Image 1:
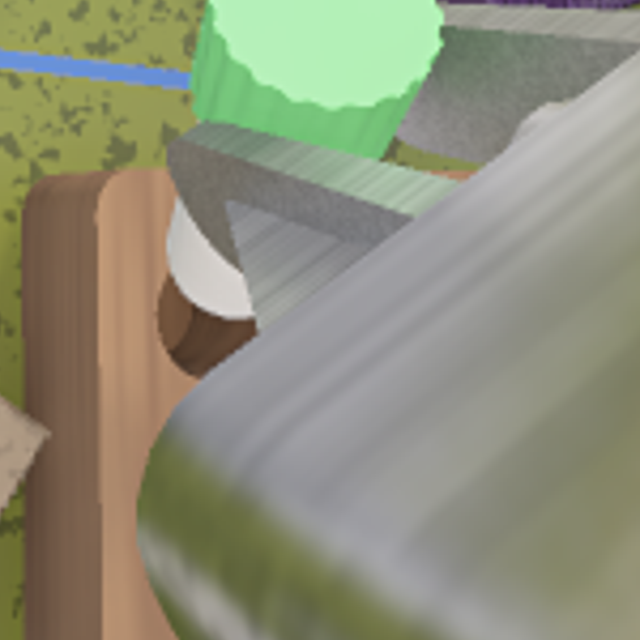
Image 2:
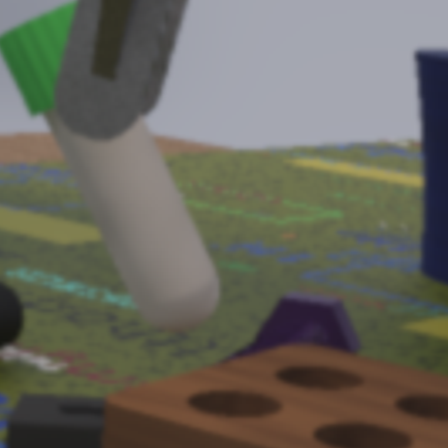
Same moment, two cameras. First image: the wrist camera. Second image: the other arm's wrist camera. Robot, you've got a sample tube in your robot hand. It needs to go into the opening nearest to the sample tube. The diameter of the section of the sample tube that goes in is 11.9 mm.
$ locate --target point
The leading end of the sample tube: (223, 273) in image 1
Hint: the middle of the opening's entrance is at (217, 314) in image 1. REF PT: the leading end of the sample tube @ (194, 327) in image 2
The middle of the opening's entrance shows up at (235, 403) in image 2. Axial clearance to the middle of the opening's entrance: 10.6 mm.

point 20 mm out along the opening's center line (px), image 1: (319, 333)
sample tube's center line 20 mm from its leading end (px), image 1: (258, 181)
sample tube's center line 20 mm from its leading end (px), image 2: (130, 193)
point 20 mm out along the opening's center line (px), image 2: (245, 261)
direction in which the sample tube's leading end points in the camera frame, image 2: [0.41, 0.90, 0.18]
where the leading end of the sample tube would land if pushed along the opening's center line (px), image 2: (189, 402)
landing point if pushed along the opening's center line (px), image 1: (176, 268)
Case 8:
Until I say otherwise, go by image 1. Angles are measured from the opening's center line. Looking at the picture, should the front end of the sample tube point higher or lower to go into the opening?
higher
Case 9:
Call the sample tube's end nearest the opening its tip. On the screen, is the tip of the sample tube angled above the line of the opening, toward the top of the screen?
No
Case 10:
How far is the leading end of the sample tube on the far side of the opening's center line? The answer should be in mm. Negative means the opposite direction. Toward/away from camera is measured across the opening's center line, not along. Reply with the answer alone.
-5.0
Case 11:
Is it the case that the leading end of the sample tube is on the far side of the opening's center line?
no
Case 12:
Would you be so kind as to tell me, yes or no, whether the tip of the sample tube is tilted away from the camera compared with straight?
Yes
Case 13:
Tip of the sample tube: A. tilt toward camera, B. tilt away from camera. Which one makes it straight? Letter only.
A
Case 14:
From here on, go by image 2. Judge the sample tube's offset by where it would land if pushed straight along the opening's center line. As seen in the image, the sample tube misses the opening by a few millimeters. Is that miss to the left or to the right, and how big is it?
To the left, 6.3 mm
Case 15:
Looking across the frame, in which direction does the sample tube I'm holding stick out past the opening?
To the left.
